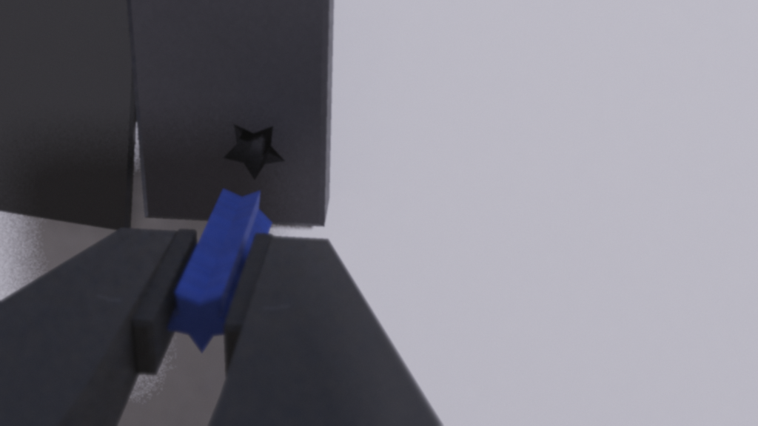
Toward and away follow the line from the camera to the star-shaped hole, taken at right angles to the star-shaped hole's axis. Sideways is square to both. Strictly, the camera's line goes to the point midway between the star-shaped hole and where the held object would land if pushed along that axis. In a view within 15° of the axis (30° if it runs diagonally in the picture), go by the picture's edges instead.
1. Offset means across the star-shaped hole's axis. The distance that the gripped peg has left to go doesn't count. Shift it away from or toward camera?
Toward

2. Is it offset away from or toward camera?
Away

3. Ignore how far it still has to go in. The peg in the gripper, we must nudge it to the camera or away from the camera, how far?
To the camera, 3.4 mm.

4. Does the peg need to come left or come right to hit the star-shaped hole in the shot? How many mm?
Left, 1.8 mm
